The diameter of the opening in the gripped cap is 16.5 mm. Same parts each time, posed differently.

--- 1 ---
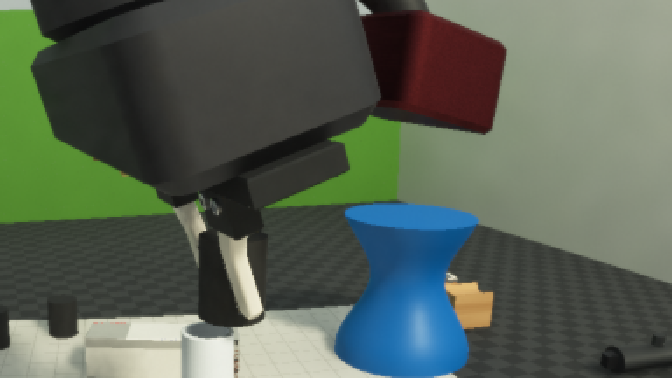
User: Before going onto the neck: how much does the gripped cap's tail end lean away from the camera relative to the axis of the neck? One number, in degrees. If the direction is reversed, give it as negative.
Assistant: 0
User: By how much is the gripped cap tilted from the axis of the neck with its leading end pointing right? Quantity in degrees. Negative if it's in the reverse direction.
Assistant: -1

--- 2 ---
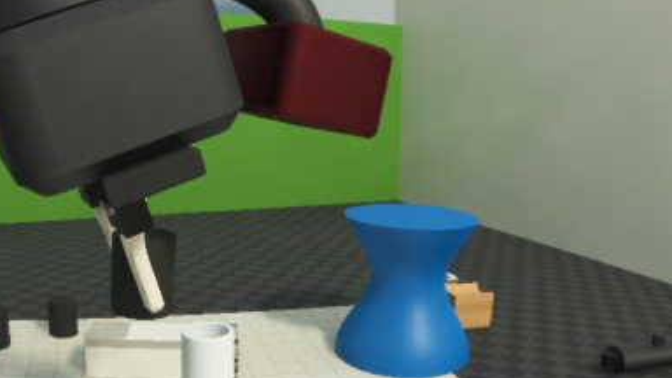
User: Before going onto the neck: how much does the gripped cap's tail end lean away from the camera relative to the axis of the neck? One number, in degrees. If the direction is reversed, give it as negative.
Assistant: 1
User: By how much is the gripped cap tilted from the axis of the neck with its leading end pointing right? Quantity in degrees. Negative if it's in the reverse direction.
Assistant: -3

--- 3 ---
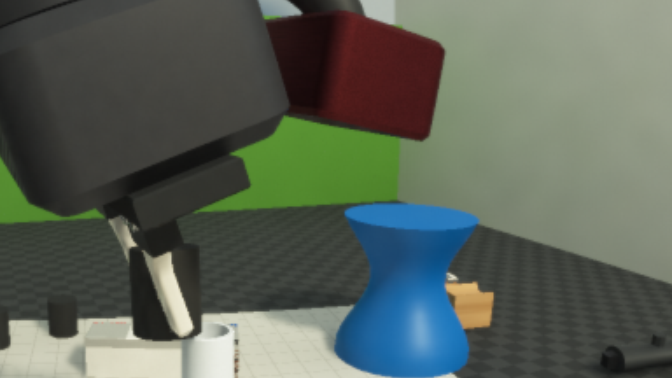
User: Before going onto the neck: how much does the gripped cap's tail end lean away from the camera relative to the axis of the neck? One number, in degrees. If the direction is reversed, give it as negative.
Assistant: 7
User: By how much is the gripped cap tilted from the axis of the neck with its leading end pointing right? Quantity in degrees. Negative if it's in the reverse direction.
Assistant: 2

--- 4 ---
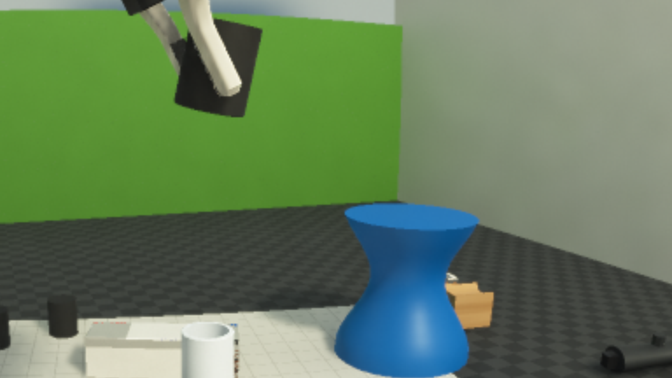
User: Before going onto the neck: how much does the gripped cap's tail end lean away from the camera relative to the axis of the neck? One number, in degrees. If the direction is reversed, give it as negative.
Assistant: -4
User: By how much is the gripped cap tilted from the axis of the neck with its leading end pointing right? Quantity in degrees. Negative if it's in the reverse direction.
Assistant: -11

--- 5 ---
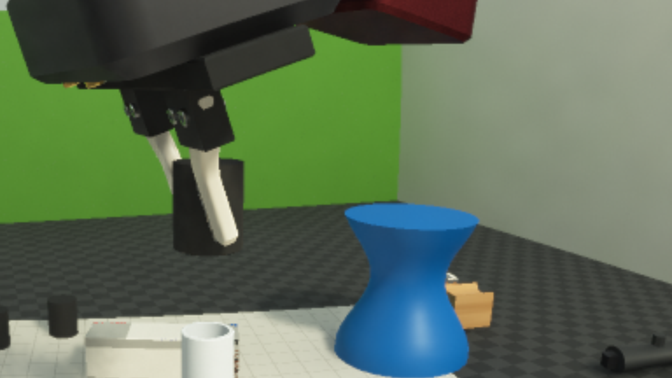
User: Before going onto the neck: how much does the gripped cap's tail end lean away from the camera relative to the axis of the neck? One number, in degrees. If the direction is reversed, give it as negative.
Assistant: 0
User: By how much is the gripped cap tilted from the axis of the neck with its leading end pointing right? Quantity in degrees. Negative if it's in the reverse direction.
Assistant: 0

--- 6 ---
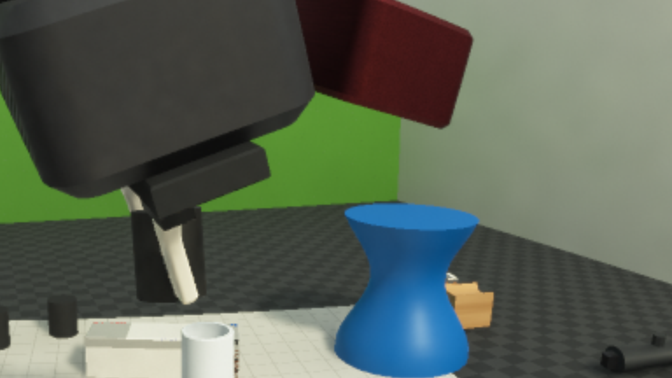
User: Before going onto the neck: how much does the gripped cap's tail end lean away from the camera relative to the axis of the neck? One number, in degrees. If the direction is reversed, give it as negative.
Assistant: 7
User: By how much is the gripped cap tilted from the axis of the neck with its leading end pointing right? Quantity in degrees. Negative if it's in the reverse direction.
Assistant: 4

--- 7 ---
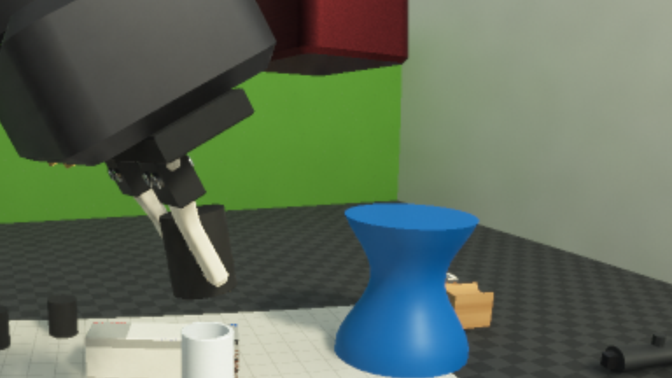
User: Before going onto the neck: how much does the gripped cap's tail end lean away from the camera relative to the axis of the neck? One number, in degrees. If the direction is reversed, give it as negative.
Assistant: 2
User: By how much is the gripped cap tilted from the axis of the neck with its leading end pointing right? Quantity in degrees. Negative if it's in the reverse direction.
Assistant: 10
